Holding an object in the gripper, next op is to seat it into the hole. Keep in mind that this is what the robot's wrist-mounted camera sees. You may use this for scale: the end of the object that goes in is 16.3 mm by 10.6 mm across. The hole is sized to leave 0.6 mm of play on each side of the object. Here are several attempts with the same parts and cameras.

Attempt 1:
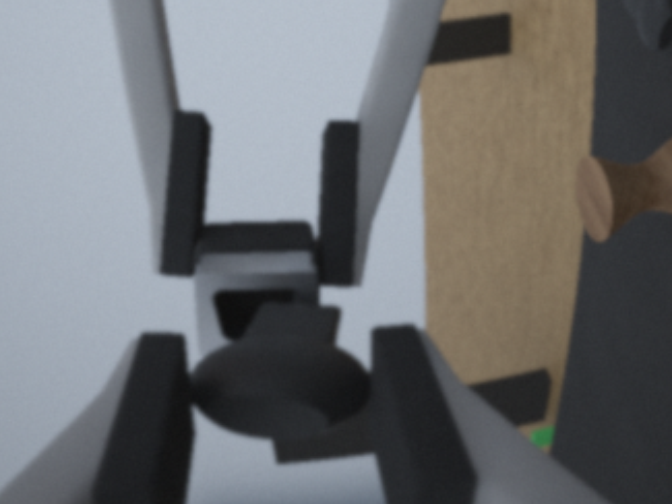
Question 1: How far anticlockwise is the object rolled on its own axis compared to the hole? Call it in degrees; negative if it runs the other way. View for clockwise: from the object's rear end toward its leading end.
+1

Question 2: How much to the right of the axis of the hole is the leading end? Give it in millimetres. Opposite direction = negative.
+9.0

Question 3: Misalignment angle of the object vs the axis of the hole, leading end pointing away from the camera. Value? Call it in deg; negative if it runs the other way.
-4

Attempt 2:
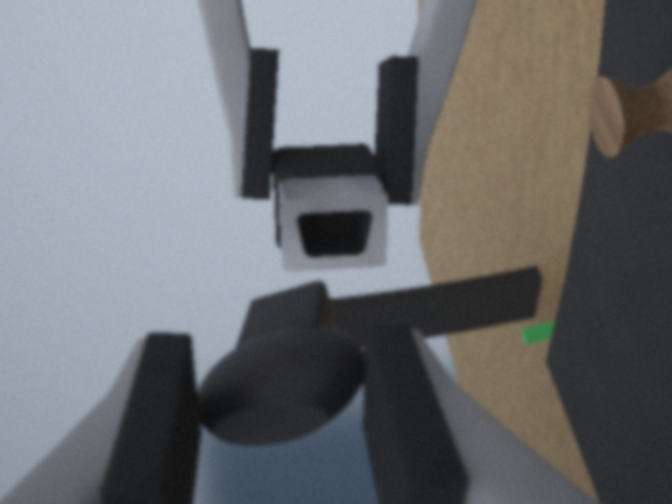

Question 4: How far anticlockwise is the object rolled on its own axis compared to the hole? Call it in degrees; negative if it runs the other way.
+24

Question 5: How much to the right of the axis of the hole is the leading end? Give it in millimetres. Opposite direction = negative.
-10.5

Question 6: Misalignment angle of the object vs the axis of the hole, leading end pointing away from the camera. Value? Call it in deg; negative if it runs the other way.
-4

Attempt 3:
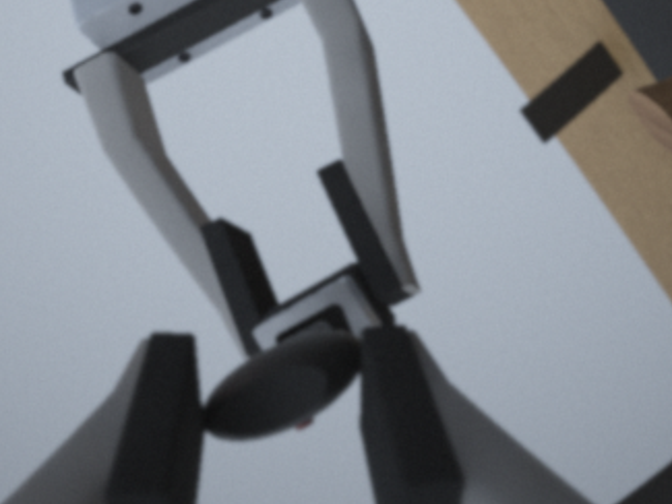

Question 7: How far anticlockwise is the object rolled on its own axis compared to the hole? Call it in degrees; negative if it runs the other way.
0

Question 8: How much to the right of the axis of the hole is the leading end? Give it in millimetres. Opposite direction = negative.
0.0

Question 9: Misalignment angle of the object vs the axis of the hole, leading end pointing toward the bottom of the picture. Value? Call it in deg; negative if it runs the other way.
0

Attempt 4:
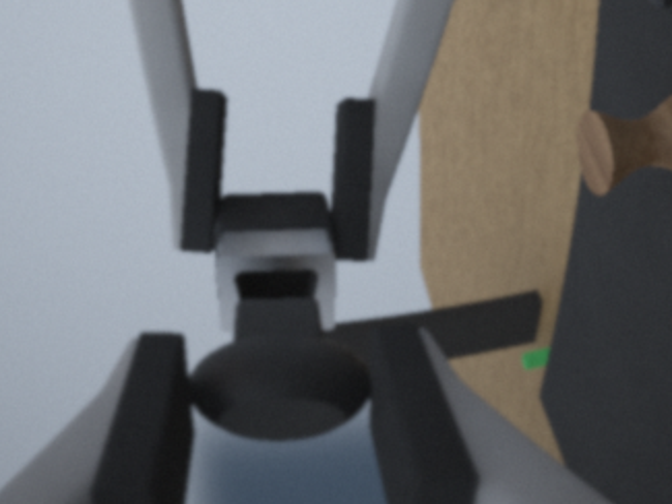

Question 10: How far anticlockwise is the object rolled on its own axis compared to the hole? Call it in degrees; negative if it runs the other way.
0

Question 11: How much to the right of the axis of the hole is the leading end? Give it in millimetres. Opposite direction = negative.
0.0

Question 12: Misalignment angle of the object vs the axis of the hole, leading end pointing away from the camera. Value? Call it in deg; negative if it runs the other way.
0

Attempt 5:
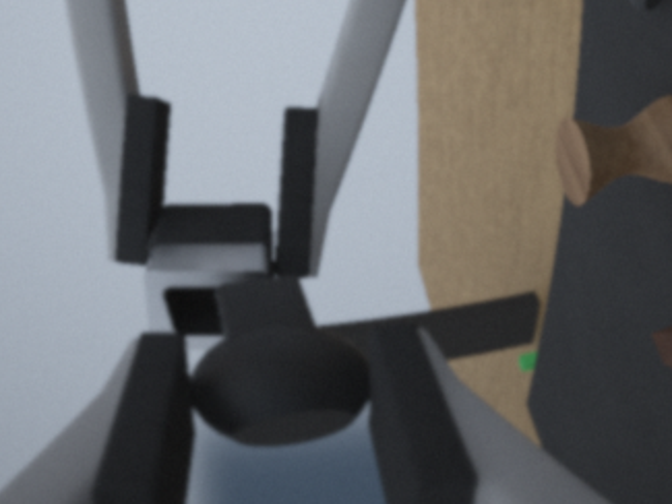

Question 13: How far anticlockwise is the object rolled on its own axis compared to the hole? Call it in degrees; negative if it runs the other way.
0

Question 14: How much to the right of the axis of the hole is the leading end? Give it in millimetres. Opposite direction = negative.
+9.7

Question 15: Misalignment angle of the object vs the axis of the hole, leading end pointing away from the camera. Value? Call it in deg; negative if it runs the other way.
-13
